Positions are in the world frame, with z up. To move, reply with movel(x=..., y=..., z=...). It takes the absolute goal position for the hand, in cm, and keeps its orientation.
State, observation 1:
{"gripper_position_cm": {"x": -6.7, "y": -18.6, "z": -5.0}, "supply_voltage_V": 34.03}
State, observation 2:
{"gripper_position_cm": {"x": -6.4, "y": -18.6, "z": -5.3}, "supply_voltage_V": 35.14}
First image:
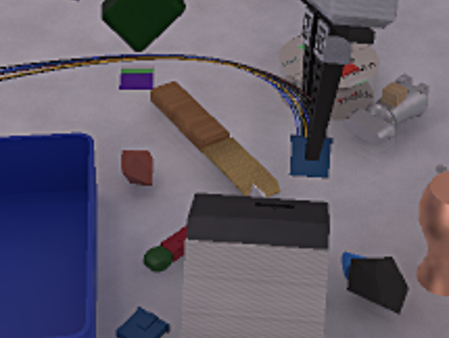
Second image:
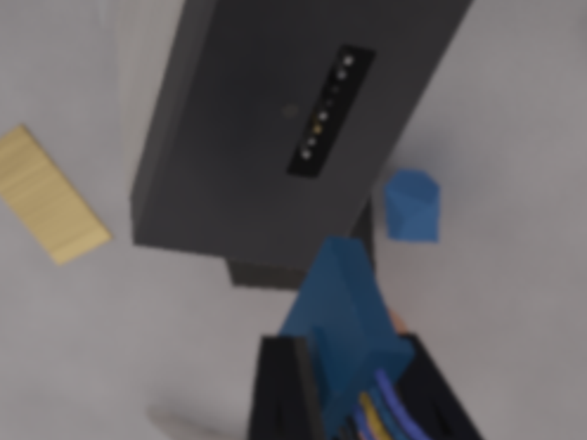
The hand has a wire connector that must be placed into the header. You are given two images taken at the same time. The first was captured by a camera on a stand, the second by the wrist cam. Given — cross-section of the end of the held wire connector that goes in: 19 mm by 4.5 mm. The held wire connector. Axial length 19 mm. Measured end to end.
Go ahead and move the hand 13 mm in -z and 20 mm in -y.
movel(x=-6.4, y=-20.6, z=-6.6)
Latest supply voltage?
35.14 V
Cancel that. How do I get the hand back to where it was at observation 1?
movel(x=-6.7, y=-18.6, z=-5.0)
